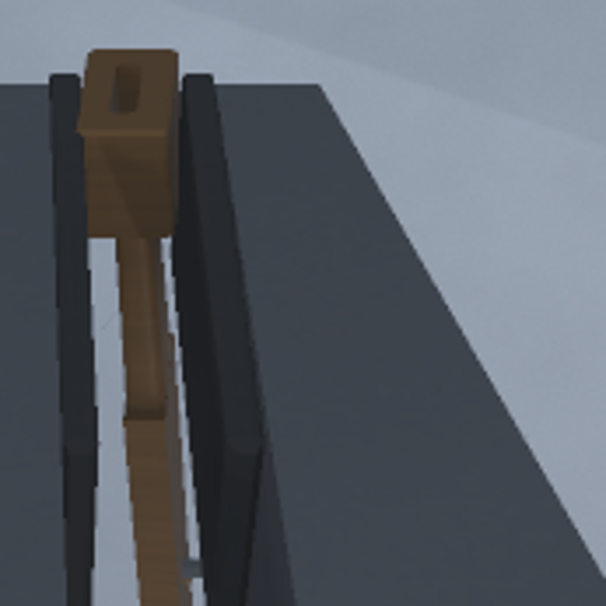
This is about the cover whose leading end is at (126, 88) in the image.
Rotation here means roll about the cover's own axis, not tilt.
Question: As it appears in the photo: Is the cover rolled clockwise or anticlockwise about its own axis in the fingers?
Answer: Clockwise
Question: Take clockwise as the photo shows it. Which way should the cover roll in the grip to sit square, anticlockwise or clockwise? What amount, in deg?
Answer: Anticlockwise, 8°
